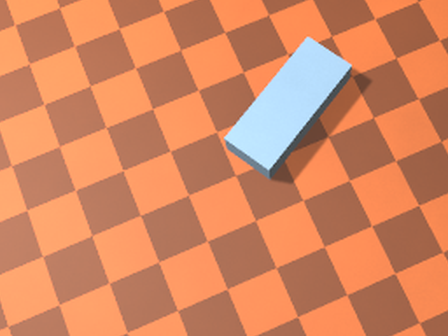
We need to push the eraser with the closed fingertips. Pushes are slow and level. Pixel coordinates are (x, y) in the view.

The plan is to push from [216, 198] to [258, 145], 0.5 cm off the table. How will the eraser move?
It slides along with almost no turn.

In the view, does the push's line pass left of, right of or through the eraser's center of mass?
Through it

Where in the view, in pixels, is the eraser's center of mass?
[289, 107]
